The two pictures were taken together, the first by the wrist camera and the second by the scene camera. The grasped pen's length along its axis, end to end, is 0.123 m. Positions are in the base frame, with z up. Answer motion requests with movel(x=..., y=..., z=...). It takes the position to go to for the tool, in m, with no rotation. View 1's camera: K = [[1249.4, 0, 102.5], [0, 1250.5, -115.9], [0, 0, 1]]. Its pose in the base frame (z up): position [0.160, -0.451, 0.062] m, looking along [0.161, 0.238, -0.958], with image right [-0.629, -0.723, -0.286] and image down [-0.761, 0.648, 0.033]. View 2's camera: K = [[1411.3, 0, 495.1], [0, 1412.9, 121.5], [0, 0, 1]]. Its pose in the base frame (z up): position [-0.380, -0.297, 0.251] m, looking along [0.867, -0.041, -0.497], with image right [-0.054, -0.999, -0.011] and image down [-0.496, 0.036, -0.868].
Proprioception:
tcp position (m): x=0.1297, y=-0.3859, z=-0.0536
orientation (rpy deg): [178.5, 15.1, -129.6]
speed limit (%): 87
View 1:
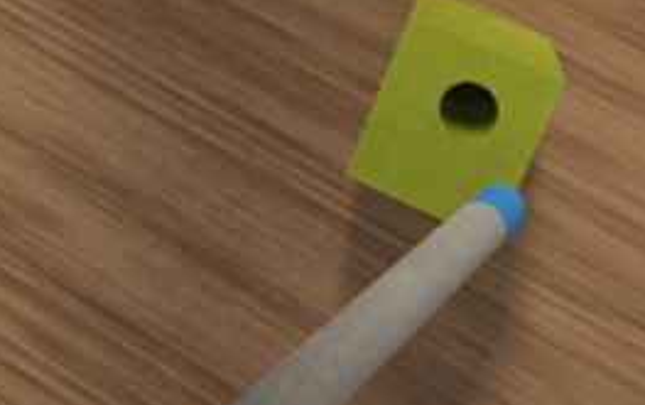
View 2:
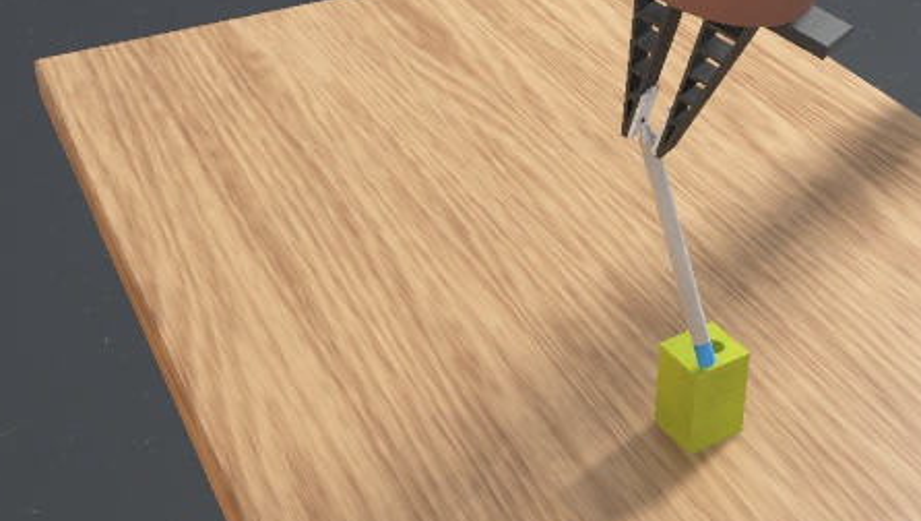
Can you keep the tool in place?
movel(x=0.1297, y=-0.3859, z=-0.0536)

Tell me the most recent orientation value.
[178.5, 15.1, -129.6]
